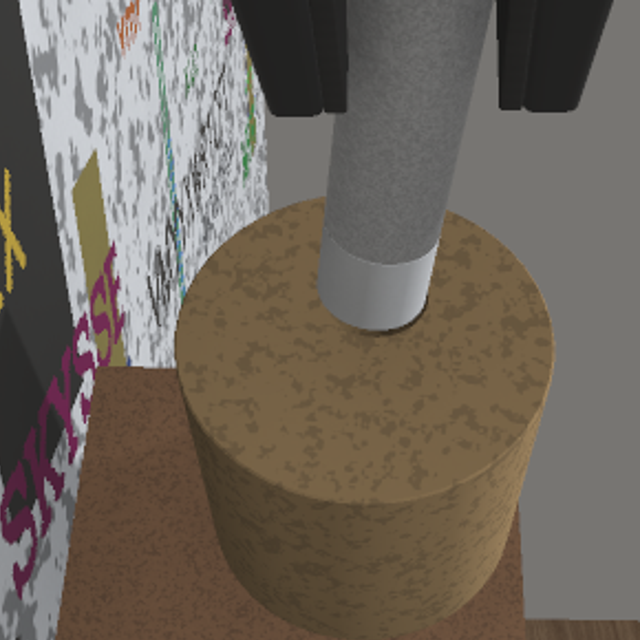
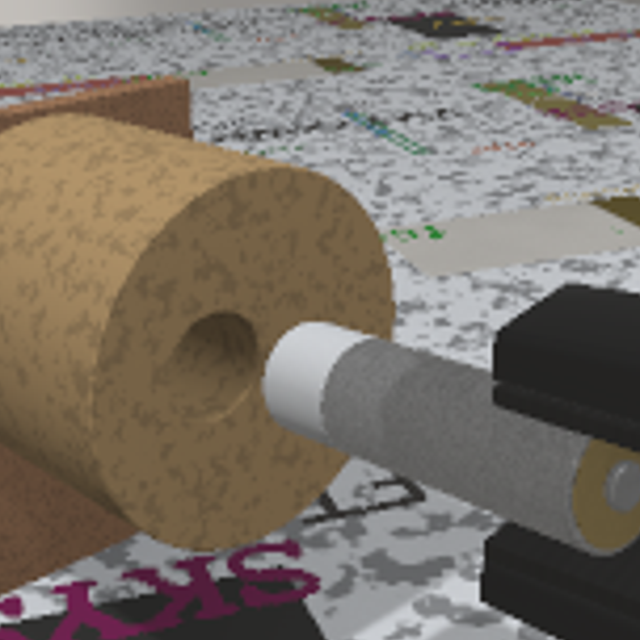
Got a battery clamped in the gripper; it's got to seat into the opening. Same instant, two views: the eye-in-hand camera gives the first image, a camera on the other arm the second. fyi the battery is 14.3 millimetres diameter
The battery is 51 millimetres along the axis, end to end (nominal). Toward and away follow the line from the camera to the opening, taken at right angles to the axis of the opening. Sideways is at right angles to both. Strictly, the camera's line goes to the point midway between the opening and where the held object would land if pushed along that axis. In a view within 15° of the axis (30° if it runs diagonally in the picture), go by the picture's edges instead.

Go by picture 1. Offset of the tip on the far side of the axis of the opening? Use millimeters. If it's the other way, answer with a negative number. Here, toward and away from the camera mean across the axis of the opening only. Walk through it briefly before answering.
Picture 1: tip at (371, 290), opening at (376, 294)
Picture 2: tip at (307, 376), opening at (215, 366)
Let g be the gap along the axis, d the offset away from picture 1's camera, and s the offset to the right in picture 1
s ≈ -0.7 mm
In picture 1 it looks 0.5 mm out along the axis: 0.63 g + 0.78 d = 0.5
In picture 2 it looks 11.2 mm out along the axis: 0.68 g - 0.6 d - 0.42 s = 11.2
Solving: g = 9.7 mm, d = -7.2 mm
Answer: -7.2
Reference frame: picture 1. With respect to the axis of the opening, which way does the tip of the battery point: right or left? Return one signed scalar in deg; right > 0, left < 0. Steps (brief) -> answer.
Tip at (371, 290)
30 mm back along its center line: (403, 95)
If it were straight, that would be at (375, 109)
The difference has a component of 28.7 px right
At about 9.35 px/mm, that's 28.7 / 9.35 = 3.1 mm
Its rear end leans asin(3.1 / 30) = 6° that way, so its tip points left
Answer: -6
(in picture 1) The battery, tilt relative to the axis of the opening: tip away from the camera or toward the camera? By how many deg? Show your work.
If it were straight, the battery would be seen about 39° from end-on
It's seen about 44° from end-on
Its rear end leans 44 - 39 = 5° away from the camera, so its tip points toward the camera
Answer: toward, 5°
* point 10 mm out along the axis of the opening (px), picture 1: (377, 246)
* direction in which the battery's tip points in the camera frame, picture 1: [-0.14, 0.52, 0.84]
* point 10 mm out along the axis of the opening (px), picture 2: (265, 389)
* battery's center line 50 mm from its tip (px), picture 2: (619, 484)
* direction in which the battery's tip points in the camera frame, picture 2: [-0.61, -0.07, 0.79]
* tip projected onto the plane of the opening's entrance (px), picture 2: (258, 355)
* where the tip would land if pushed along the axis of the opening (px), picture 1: (370, 335)
